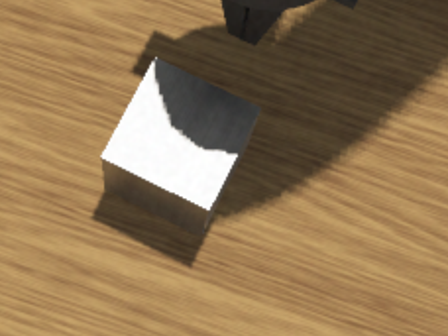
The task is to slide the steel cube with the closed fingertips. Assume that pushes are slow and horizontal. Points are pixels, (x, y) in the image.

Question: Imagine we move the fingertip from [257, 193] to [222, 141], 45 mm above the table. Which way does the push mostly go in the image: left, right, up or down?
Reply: up

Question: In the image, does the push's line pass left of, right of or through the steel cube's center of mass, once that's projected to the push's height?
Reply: Right of it

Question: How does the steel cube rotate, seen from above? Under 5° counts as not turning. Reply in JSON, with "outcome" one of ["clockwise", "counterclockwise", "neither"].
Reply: {"outcome": "counterclockwise"}
